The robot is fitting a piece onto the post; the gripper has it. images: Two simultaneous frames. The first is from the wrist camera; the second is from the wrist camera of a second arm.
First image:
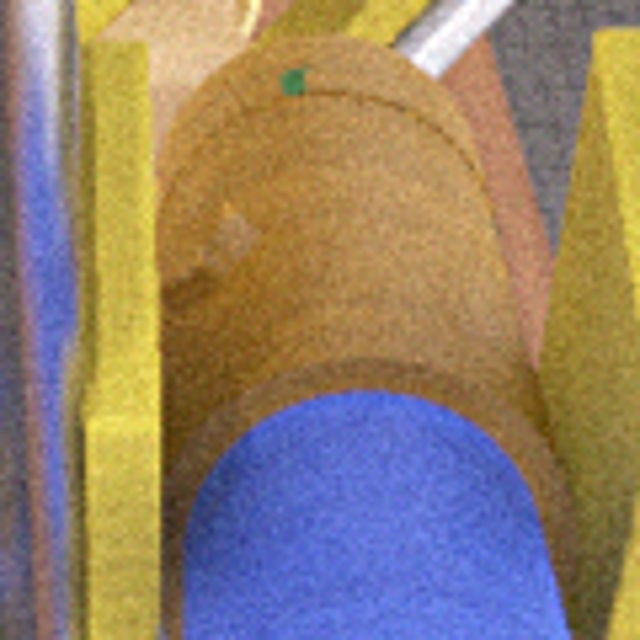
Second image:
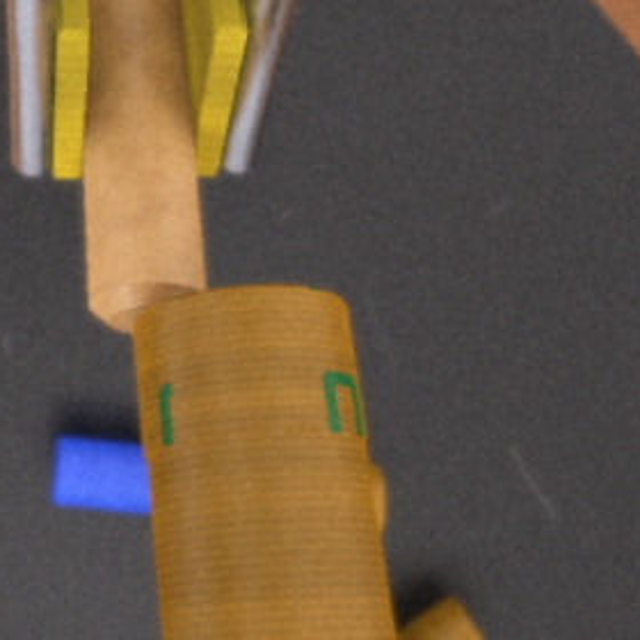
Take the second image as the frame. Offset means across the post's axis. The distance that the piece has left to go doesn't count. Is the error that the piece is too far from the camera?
No

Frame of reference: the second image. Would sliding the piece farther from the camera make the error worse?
No

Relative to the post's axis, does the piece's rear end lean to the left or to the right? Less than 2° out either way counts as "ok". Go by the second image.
ok

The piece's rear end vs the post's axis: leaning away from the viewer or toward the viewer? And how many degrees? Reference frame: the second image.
5° away

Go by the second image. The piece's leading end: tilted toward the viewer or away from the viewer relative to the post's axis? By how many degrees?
5° toward
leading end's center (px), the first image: [316, 190]
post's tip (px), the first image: [176, 146]
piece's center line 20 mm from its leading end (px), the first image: [334, 335]
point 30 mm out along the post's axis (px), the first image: [198, 312]
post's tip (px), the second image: [149, 320]
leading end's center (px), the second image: [237, 314]
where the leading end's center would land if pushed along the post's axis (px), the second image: [236, 303]
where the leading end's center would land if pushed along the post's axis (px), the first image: [315, 186]
